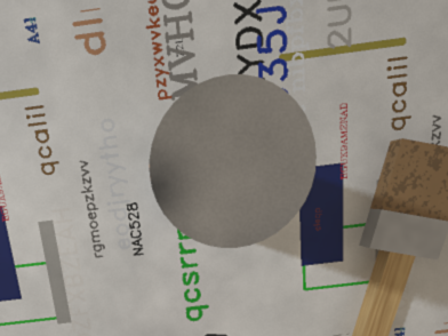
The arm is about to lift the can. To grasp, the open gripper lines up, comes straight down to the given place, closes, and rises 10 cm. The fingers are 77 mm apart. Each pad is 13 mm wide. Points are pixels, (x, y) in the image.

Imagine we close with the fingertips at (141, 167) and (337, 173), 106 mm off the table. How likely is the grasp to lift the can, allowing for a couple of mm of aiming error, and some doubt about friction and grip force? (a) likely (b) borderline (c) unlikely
a
